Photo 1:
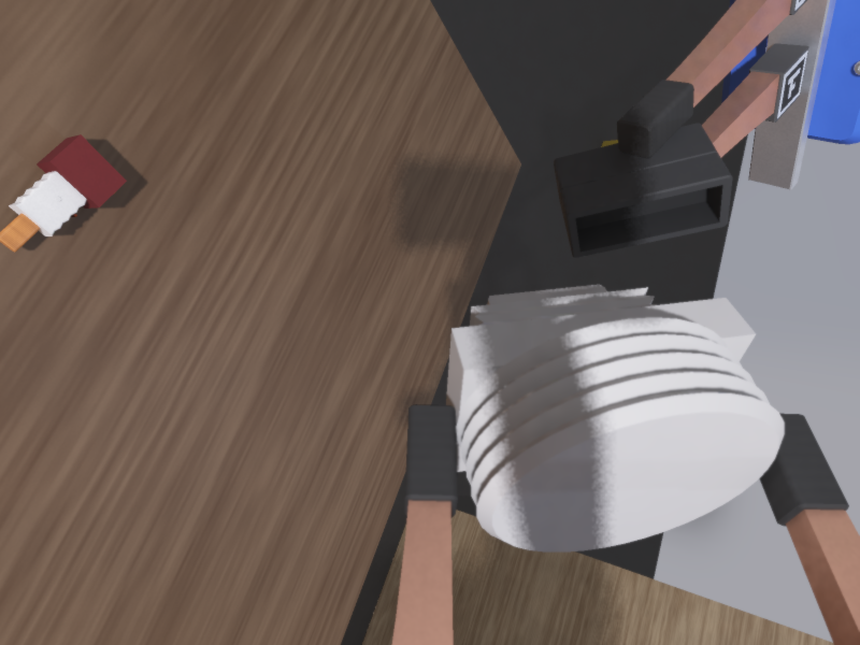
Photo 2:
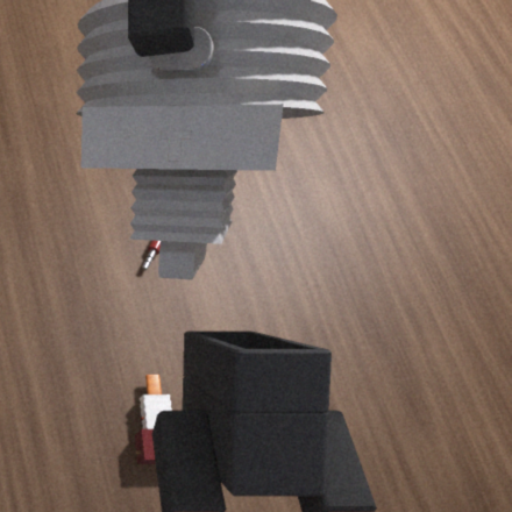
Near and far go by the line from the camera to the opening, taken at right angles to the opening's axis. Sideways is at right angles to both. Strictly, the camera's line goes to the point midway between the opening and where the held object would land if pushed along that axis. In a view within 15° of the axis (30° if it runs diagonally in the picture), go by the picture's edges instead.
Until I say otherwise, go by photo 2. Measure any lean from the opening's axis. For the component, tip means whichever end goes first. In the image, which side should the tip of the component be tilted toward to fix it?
Right
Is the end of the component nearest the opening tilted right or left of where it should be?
left
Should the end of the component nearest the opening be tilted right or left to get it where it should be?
right
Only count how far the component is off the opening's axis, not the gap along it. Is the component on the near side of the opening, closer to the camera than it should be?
No
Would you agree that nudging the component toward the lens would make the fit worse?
No
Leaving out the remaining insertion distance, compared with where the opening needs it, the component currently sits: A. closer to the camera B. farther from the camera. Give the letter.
B
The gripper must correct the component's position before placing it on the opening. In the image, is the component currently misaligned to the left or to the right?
To the left
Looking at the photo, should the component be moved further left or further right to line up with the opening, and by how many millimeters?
Further right, 13.0 mm
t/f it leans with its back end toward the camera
true
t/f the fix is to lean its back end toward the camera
false
